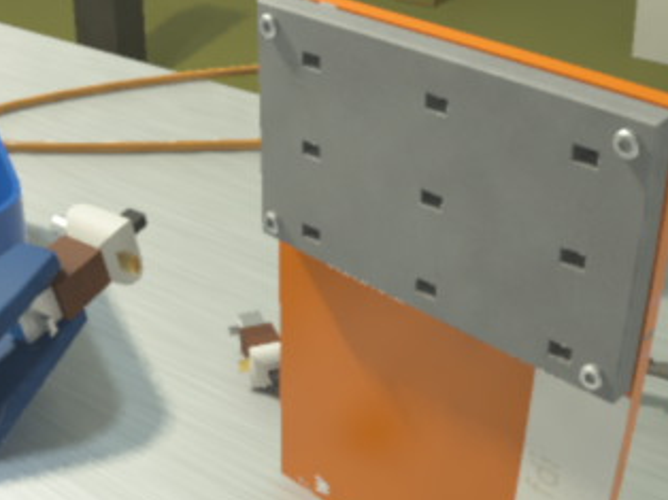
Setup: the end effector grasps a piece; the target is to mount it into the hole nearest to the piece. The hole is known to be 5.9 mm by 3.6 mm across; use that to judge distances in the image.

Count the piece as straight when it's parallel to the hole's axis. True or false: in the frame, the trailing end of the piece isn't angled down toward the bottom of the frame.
False
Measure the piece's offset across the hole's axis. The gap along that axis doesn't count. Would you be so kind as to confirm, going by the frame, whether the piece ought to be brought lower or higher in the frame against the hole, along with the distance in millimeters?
Lower, 2 mm
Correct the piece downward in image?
Yes
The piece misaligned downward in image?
No
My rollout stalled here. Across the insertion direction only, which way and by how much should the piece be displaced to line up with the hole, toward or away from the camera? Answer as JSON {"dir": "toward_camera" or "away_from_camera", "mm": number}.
{"dir": "toward_camera", "mm": 2}
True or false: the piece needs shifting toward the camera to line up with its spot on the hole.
True
